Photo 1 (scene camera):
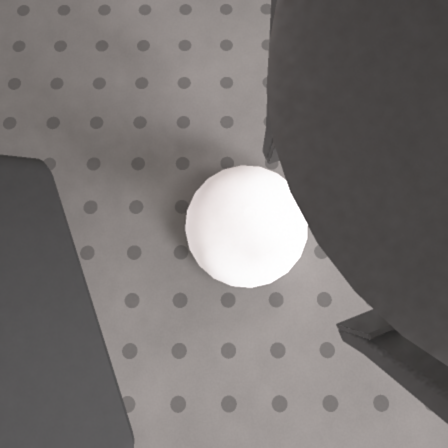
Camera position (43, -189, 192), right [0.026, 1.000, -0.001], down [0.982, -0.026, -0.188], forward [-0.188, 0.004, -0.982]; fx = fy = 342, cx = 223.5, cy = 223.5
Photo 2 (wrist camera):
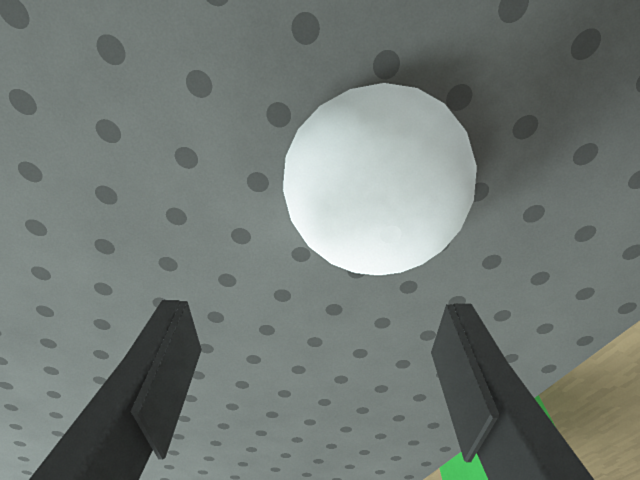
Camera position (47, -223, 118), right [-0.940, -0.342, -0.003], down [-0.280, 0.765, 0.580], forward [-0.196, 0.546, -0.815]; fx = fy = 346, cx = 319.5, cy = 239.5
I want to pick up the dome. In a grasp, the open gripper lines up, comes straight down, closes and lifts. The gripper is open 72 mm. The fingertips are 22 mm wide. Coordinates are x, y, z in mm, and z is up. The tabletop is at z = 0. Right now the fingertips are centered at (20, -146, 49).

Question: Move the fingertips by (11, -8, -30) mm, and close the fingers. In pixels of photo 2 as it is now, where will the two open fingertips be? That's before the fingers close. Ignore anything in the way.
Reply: (191, 236) and (398, 239)

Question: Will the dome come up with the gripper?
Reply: No.

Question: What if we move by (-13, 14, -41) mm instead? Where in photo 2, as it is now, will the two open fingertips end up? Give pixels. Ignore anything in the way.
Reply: (249, 277) and (420, 279)
